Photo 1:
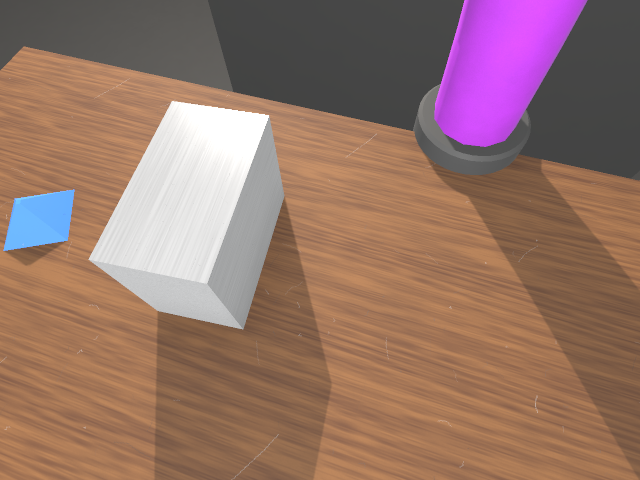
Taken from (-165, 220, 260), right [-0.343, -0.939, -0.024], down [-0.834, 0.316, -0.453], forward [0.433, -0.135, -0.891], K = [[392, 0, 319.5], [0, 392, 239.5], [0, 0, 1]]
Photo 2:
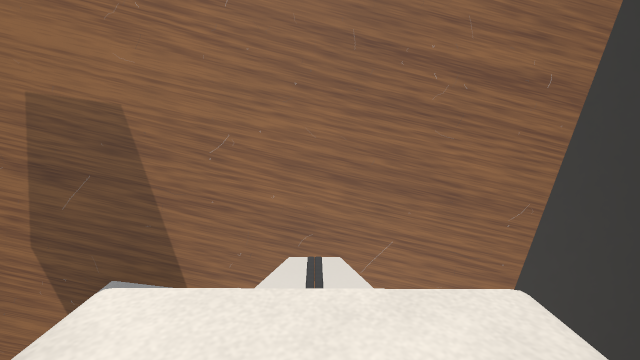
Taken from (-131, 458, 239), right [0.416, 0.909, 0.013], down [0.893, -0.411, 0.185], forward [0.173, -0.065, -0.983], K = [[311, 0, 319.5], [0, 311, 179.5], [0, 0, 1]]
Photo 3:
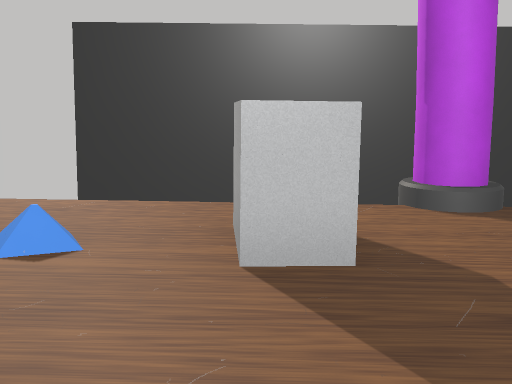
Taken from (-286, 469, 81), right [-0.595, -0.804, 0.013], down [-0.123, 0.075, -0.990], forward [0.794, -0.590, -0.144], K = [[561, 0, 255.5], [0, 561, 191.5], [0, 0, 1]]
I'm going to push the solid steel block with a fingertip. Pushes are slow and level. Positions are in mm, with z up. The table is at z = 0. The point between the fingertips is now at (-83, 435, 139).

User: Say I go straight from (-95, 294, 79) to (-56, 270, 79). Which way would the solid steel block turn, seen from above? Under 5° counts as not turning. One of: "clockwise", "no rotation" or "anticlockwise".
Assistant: no rotation
